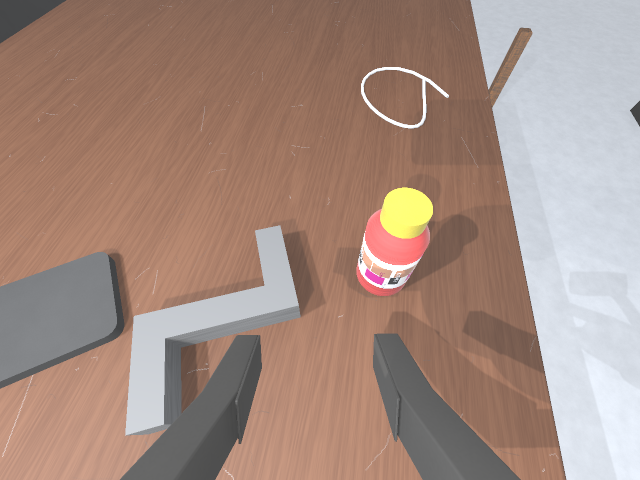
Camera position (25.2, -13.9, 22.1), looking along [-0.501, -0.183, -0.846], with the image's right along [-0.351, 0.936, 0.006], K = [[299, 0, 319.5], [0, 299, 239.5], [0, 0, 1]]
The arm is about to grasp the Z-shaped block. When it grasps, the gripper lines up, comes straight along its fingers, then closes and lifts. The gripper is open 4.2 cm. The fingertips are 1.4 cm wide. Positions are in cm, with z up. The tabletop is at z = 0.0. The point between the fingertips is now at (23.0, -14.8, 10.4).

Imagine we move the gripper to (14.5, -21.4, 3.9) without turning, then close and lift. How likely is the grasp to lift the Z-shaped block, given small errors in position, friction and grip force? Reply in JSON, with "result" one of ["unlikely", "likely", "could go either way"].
{"result": "unlikely"}
